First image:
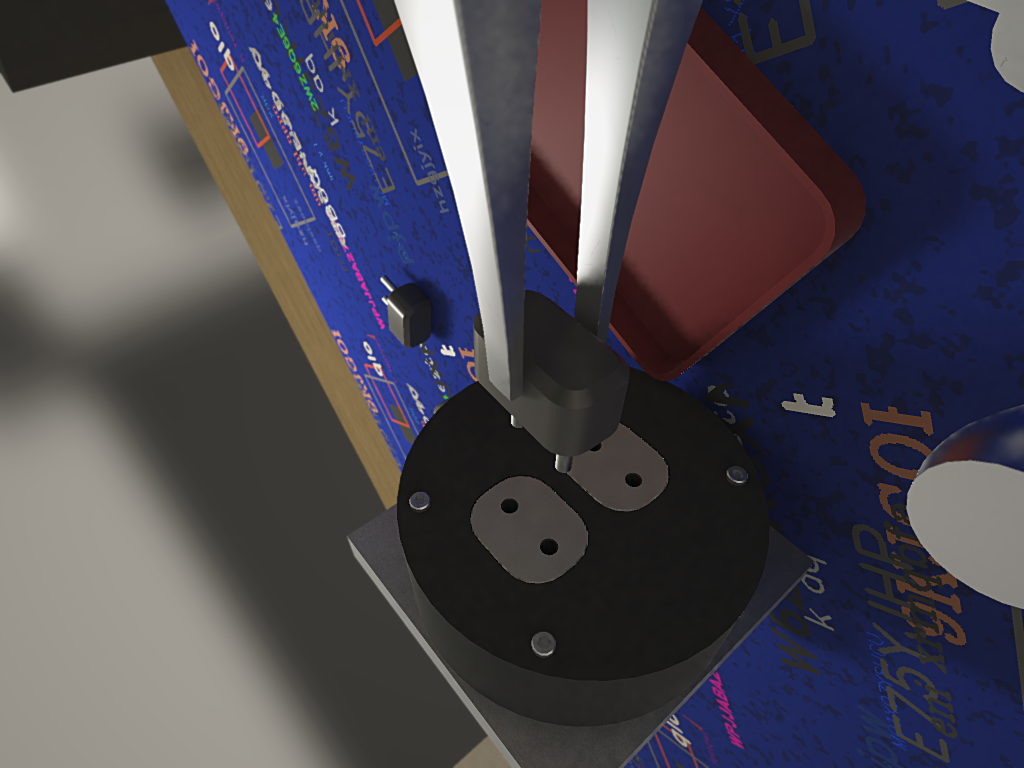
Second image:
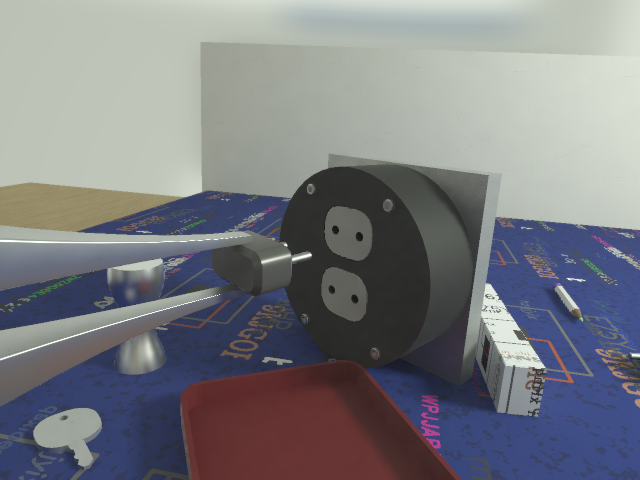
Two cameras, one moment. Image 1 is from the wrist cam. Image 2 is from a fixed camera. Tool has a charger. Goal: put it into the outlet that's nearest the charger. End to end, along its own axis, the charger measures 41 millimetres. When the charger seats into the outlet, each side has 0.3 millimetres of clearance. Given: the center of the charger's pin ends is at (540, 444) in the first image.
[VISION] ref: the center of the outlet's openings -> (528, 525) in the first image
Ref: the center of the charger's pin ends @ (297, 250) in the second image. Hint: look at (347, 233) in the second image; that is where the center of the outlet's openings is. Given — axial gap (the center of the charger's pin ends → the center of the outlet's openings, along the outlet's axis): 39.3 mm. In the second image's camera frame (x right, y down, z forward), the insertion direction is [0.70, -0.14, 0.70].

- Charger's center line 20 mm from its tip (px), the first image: (544, 396)
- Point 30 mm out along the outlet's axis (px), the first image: (531, 472)
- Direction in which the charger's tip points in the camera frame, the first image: [-0.02, 0.68, 0.74]
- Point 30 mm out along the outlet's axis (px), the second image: (309, 240)
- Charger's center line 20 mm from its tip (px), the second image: (266, 257)
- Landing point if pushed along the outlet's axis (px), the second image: (347, 239)
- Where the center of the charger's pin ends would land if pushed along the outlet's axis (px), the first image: (536, 518)
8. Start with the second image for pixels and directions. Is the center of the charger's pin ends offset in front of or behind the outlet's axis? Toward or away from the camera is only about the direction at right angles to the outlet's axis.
Behind
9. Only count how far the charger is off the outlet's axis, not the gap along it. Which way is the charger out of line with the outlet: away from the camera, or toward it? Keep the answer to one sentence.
It is out of line away from the camera.
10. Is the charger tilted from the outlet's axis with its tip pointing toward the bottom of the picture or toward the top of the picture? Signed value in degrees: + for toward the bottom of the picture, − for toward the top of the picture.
-1
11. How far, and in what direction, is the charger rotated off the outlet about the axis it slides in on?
2 degrees clockwise
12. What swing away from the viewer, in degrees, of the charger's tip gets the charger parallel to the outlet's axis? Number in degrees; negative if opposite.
1
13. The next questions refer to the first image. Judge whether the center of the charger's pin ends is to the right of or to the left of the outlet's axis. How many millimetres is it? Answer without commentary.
2.3 mm right
